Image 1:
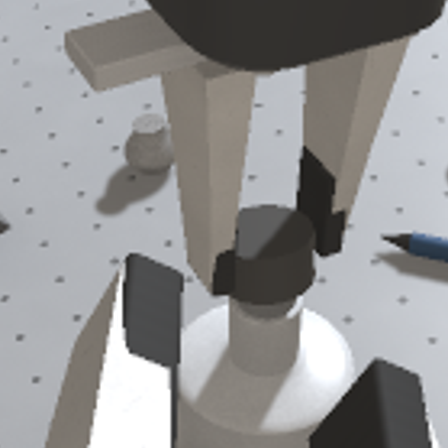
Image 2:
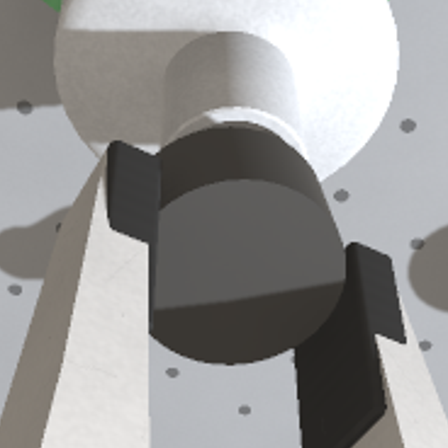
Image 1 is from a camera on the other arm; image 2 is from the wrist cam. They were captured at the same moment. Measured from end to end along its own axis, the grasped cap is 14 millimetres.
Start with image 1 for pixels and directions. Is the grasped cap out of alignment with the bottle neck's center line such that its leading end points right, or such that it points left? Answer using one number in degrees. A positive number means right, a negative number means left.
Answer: +6
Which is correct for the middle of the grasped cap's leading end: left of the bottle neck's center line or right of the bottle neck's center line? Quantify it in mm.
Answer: 0.1 mm left
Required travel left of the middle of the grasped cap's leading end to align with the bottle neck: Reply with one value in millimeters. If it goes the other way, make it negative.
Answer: -0.1
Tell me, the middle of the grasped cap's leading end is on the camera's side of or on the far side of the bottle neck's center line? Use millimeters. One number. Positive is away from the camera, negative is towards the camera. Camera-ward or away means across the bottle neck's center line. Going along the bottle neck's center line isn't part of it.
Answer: -1.6
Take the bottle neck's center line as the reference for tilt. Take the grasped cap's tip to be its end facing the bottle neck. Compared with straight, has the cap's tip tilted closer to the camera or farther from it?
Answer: Closer to the camera.
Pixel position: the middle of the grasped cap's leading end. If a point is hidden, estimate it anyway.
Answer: (266, 277)
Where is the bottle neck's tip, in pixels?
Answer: (266, 297)
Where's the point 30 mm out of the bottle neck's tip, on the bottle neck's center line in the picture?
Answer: (270, 208)
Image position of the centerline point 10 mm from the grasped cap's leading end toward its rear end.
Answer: (264, 244)
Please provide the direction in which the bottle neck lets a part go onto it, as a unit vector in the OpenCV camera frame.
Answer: [-0.06, 0.69, 0.73]
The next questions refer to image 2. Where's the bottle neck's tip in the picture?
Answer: (234, 171)
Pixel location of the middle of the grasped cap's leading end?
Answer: (225, 216)
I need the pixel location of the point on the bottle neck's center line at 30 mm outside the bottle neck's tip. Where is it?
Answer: (244, 334)
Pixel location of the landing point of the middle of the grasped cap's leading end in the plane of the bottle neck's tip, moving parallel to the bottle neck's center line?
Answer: (223, 175)
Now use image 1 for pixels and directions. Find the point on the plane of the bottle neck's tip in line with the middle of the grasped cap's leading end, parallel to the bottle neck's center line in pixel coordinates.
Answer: (265, 301)
